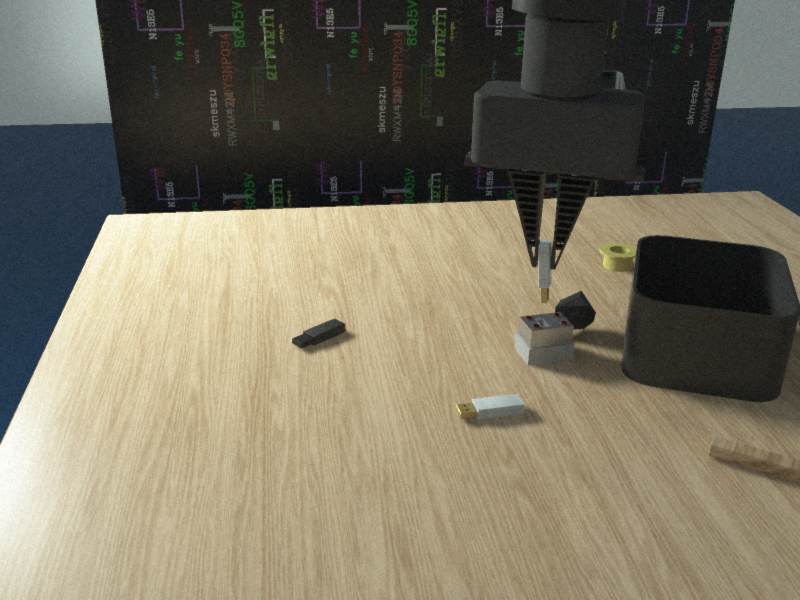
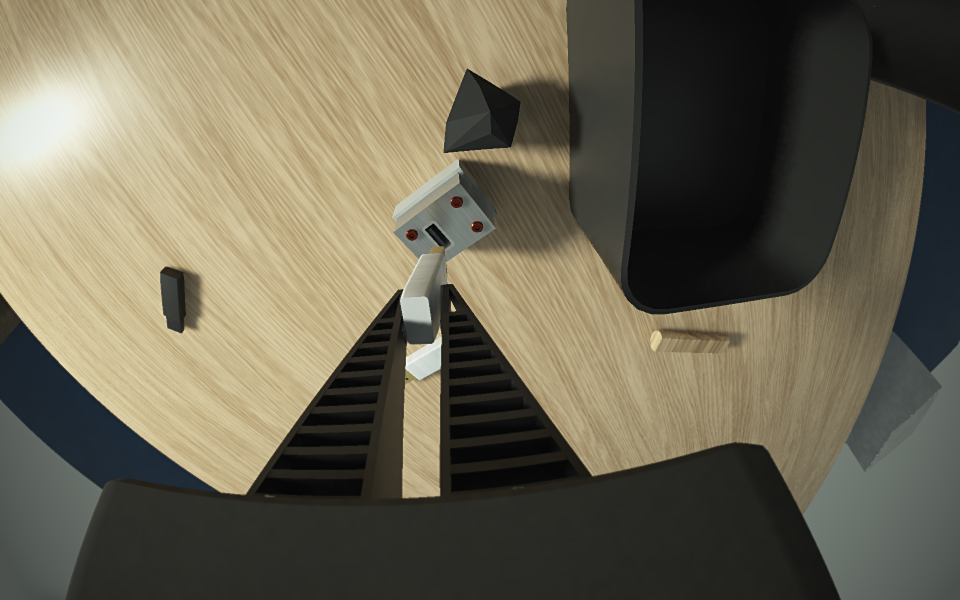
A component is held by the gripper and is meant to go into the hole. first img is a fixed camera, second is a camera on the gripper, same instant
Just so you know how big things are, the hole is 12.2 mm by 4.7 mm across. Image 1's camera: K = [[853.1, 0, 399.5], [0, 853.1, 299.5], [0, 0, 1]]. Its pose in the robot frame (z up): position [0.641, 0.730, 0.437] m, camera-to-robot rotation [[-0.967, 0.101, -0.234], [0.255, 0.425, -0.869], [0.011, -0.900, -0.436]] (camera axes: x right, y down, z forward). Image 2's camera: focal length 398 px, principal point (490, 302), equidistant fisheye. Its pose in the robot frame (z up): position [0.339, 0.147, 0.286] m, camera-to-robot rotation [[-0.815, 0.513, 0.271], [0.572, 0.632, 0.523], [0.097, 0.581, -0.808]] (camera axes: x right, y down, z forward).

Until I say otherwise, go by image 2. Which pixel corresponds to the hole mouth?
(438, 236)

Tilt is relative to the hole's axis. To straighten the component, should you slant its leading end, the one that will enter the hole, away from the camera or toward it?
toward

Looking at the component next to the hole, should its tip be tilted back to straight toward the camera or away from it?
Its tip should be tilted back toward the camera.

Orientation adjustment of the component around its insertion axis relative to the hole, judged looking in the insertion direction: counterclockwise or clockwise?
counterclockwise

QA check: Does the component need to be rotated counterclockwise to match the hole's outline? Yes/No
Yes

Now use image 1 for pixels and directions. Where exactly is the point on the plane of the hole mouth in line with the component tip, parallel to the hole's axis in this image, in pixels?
(542, 323)

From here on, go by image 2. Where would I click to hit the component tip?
(440, 261)

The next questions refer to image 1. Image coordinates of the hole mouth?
(542, 322)

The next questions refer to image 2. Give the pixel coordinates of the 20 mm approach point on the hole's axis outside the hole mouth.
(437, 261)

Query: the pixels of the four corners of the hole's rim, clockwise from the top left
(424, 229), (433, 222), (452, 244), (443, 250)

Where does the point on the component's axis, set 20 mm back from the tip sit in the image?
(431, 283)

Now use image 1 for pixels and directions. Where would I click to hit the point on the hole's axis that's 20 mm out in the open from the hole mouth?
(544, 298)

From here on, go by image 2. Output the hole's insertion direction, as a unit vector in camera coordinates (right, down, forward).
[-0.10, -0.58, 0.81]

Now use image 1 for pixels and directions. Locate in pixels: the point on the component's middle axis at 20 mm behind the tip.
(545, 275)

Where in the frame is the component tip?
(545, 301)

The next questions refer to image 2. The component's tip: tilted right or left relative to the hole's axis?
Right

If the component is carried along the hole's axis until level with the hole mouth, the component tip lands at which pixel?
(440, 239)

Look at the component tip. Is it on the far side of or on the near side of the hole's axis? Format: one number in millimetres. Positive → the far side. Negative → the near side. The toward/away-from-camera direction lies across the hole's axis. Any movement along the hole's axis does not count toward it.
1.1

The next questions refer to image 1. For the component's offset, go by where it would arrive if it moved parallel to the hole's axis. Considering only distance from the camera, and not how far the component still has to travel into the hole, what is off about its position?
It is too close to the camera

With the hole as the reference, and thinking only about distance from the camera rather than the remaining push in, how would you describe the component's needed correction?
Further from the camera

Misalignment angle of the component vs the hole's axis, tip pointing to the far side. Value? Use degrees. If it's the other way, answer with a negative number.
-10.4

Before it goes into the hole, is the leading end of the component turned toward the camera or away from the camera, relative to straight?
toward
